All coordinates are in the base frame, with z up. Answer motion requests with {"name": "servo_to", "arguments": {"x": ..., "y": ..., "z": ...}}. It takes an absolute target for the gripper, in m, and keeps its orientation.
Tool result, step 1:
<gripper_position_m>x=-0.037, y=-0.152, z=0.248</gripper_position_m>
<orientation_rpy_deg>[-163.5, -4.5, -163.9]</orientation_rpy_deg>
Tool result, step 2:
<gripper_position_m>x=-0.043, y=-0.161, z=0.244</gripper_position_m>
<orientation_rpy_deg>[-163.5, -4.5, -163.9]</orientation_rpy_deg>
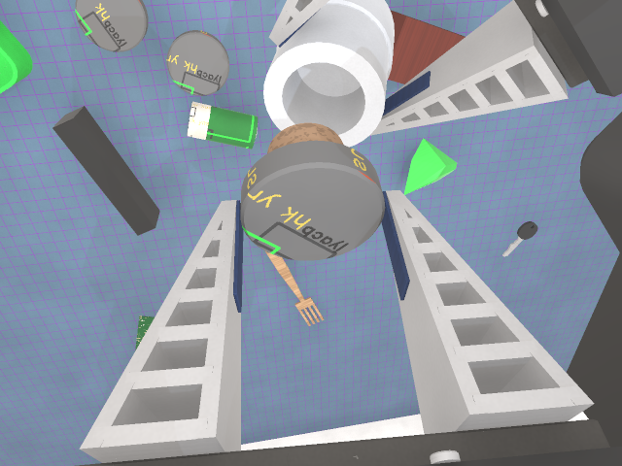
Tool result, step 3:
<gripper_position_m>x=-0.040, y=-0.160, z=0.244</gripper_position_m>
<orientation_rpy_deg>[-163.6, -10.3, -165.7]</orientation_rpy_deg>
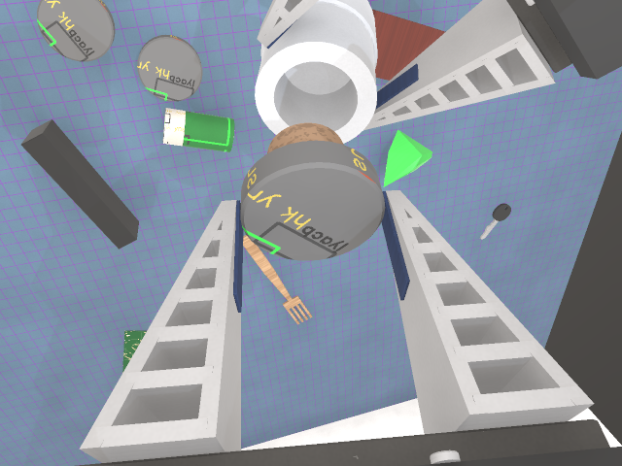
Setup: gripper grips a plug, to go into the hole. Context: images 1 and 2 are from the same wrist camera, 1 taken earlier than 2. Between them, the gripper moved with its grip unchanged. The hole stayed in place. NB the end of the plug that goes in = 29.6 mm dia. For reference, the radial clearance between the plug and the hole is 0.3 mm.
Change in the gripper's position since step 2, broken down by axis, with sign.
x=0.003, y=0.001, z=0.000
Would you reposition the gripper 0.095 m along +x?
{"name": "servo_to", "arguments": {"x": 0.055, "y": -0.160, "z": 0.244}}
